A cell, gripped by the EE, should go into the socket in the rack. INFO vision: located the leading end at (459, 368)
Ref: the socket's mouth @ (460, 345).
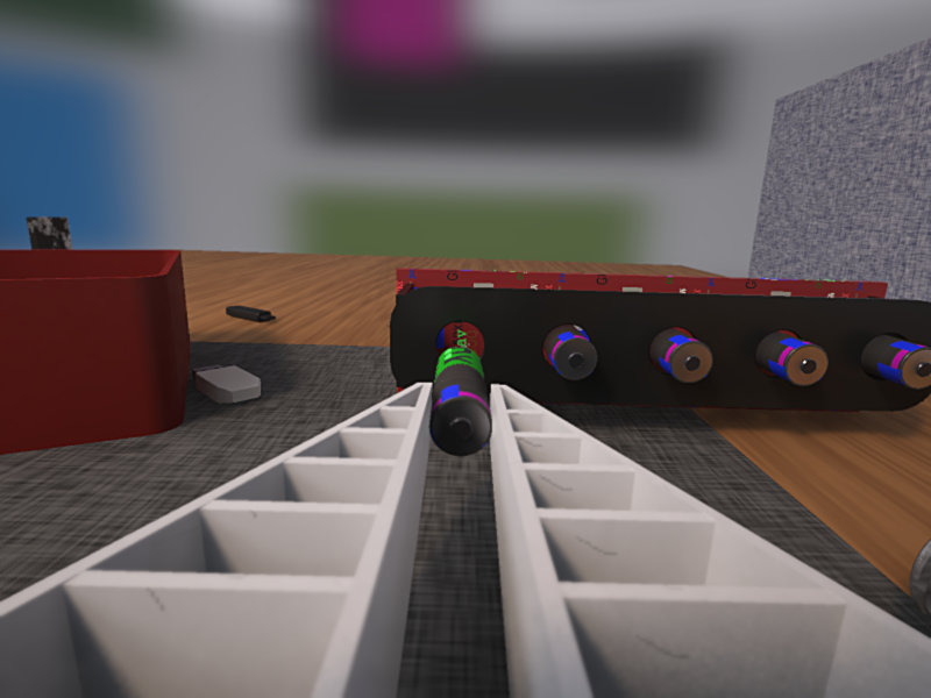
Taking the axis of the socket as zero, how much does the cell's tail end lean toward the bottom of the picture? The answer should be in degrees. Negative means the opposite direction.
-1.0
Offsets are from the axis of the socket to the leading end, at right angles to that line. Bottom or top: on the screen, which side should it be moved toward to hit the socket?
top
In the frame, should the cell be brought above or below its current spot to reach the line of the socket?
Above
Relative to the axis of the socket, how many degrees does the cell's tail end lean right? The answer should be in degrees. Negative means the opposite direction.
1.2
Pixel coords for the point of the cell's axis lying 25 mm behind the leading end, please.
(460, 392)
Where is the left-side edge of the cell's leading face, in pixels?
(436, 368)
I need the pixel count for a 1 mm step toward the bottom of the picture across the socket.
2.8
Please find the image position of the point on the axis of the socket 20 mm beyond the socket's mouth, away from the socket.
(459, 360)
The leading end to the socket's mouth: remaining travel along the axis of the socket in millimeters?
Unclear from nearly end-on: roughly 16 to 36 mm. A side view would help.
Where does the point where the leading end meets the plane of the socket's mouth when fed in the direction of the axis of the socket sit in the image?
(460, 352)
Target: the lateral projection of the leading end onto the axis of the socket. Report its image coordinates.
(459, 360)
